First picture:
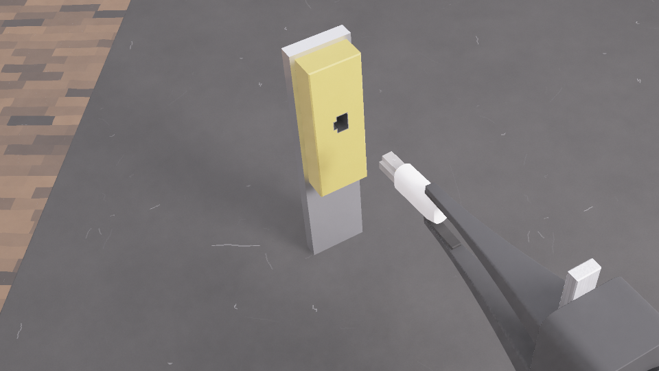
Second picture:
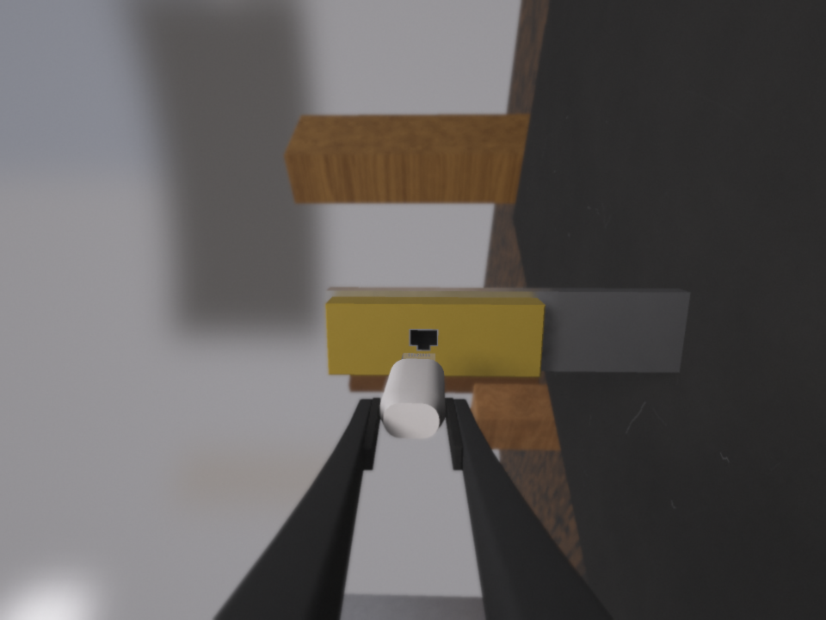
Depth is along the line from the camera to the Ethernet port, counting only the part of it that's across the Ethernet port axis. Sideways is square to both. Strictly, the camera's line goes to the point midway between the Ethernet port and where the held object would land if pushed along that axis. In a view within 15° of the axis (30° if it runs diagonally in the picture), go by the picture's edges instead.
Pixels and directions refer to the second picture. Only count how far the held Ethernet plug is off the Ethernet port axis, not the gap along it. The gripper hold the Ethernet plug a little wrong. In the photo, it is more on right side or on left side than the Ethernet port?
Left side

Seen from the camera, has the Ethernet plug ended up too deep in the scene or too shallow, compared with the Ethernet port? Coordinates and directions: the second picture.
Too shallow

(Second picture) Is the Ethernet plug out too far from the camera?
No

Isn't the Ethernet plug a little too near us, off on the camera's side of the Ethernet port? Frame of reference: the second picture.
Yes

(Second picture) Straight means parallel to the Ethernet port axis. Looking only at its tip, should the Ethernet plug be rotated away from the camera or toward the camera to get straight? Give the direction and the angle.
Toward the camera, 2°

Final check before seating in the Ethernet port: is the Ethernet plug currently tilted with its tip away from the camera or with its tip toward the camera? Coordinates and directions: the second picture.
It is tilted with its tip 2° away from the camera.

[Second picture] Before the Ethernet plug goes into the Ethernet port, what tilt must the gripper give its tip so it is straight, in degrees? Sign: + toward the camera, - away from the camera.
+2°
